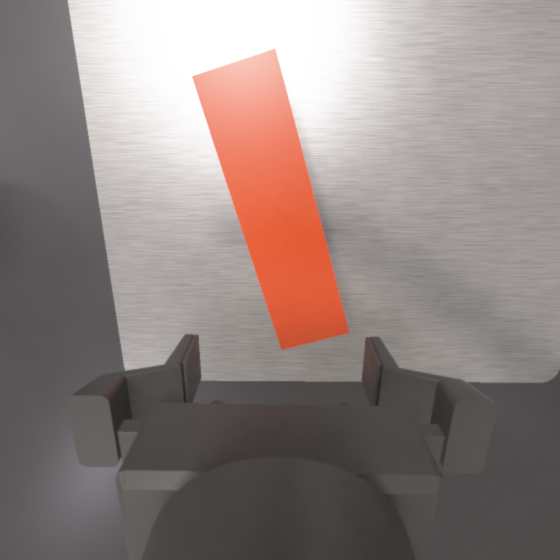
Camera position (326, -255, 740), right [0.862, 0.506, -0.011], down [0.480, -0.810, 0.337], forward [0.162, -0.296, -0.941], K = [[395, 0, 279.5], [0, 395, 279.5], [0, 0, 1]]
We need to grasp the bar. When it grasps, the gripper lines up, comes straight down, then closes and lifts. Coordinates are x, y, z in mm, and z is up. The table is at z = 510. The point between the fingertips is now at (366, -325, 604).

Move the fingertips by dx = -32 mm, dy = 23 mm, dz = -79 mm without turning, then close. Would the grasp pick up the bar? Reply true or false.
false

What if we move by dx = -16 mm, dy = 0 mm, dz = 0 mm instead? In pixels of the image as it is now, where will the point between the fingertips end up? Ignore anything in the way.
(245, 339)

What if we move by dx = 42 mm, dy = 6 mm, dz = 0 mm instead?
(378, 392)
